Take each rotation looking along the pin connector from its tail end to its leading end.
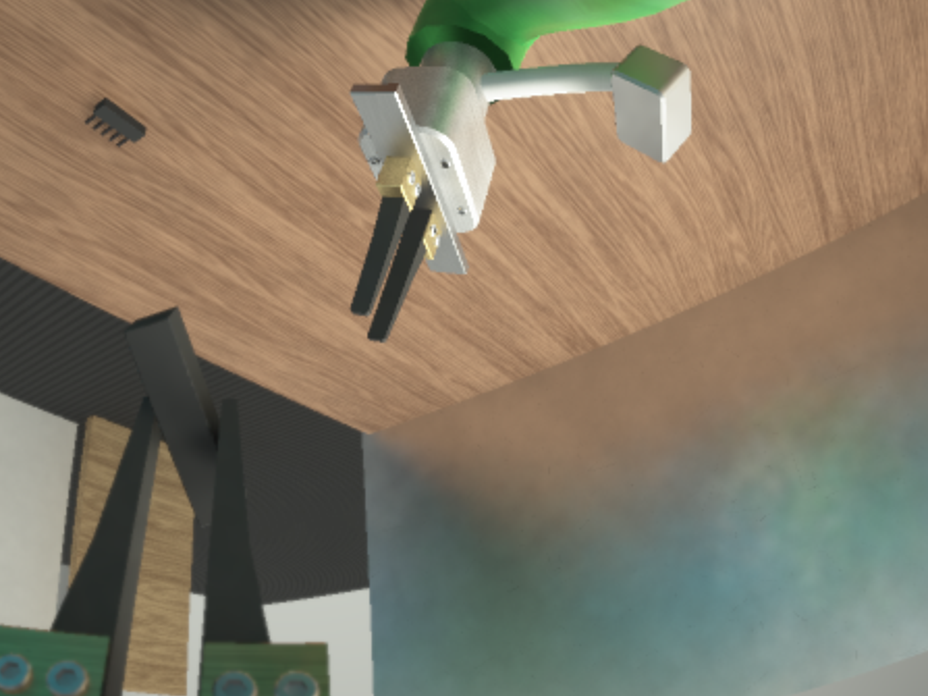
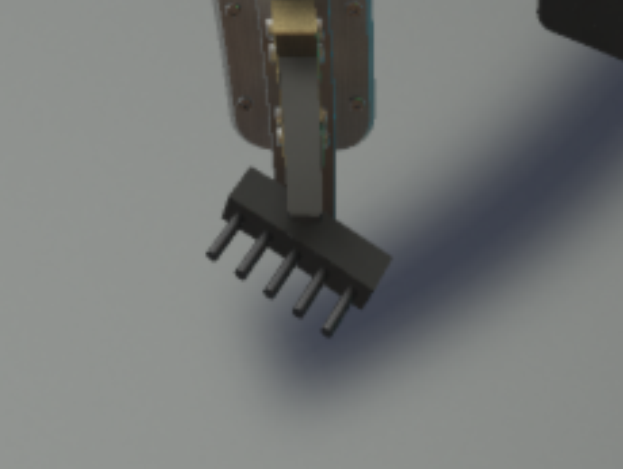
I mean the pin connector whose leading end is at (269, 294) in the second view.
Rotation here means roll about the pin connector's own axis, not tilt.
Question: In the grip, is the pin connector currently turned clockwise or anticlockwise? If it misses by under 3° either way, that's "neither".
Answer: anticlockwise
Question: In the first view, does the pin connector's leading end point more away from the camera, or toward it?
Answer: away
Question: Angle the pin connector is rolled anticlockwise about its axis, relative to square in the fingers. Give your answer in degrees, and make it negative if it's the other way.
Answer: +19
